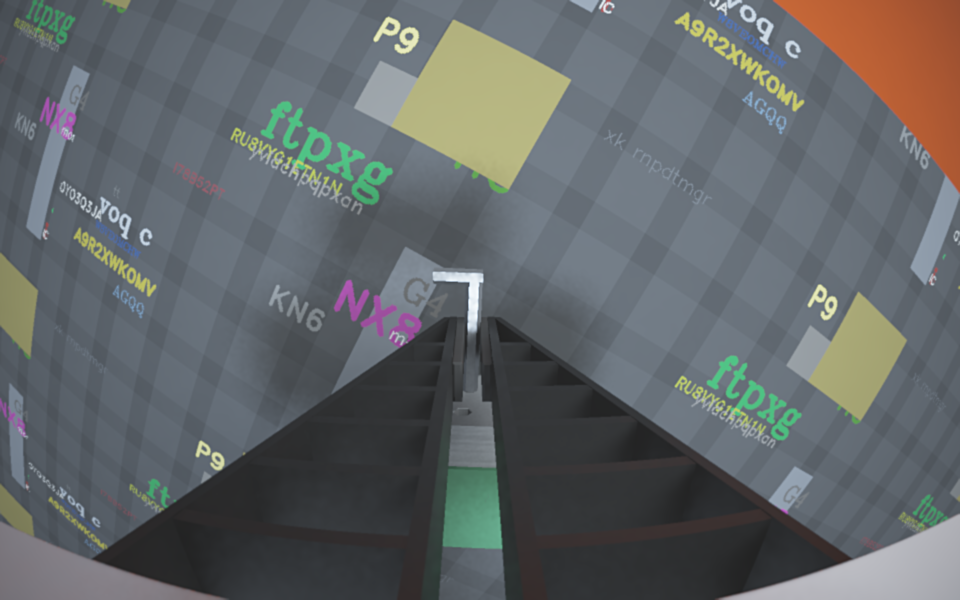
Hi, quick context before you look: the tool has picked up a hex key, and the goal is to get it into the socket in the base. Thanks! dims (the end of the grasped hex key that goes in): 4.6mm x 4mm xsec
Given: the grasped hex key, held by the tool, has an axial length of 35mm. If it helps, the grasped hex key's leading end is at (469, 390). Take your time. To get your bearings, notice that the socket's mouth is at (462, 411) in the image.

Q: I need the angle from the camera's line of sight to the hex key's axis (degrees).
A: 75°

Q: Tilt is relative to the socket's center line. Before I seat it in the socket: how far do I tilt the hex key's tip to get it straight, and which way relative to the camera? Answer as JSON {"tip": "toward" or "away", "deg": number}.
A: {"tip": "away", "deg": 8}

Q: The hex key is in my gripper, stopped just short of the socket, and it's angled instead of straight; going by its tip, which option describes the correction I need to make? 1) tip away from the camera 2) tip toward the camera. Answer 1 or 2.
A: 1

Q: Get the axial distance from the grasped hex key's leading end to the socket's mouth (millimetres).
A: 7 mm

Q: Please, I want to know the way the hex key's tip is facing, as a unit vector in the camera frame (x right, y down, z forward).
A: [-0.04, 1.00, 0.06]

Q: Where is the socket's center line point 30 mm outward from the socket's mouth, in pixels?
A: (463, 312)

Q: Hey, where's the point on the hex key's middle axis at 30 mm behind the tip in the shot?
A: (473, 285)

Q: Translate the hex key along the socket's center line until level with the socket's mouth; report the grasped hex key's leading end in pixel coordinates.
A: (469, 413)

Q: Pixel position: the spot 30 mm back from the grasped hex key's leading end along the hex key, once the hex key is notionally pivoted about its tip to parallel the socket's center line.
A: (470, 287)

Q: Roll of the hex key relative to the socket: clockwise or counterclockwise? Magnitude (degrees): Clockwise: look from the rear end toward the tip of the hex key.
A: Unclear from this view: somewhere between 10° clockwise and 20° counterclockwise. I'd look again from closer, or from another side.

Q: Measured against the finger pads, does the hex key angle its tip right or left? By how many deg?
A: left, 2°

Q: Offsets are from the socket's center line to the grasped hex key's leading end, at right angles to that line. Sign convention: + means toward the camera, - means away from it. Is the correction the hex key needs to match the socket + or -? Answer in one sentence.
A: The correction is -.

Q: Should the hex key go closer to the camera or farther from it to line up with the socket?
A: Farther
